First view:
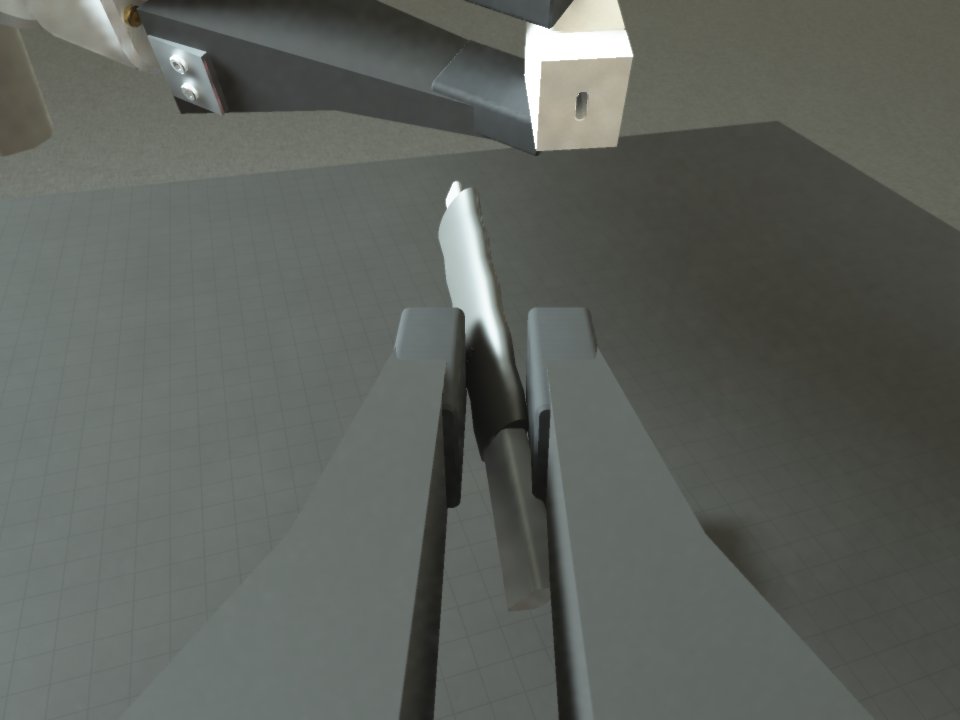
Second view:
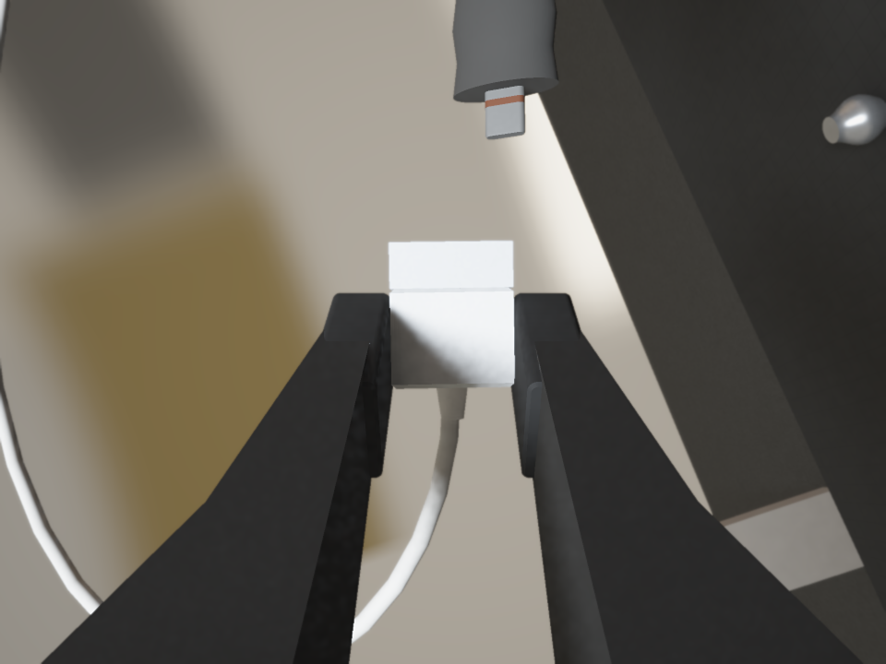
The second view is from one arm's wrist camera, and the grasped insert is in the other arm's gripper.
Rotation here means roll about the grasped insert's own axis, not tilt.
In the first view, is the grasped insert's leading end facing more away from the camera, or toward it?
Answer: Away

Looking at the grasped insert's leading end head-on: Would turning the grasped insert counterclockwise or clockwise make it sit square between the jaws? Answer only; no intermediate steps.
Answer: Clockwise

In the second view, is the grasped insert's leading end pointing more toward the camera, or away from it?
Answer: Toward
